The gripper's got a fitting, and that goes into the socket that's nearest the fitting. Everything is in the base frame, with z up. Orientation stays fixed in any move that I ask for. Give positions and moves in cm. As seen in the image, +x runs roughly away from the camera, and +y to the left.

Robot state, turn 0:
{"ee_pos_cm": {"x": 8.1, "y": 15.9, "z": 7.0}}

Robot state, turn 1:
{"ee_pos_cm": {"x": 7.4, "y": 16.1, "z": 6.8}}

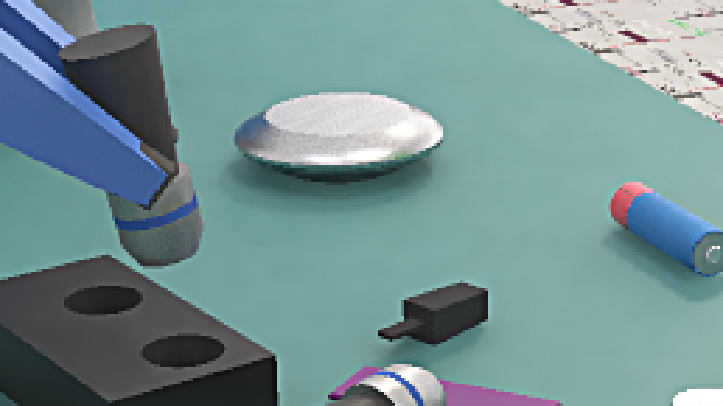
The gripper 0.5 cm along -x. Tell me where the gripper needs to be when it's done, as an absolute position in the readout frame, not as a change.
{"x": 6.9, "y": 16.1, "z": 6.8}

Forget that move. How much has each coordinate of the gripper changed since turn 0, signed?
{"x": -0.7, "y": 0.2, "z": -0.2}
